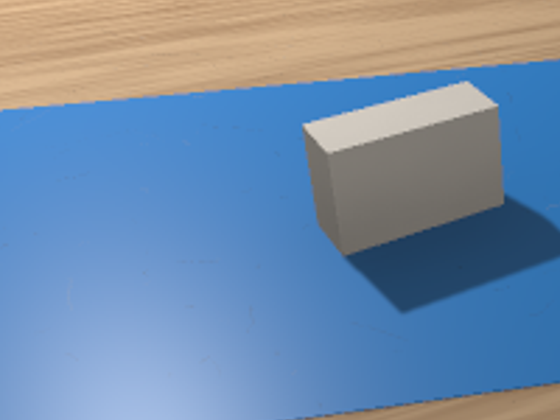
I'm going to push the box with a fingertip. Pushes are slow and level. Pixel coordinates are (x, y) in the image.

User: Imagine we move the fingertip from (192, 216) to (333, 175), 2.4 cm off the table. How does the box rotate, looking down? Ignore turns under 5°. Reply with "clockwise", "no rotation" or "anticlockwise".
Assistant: no rotation
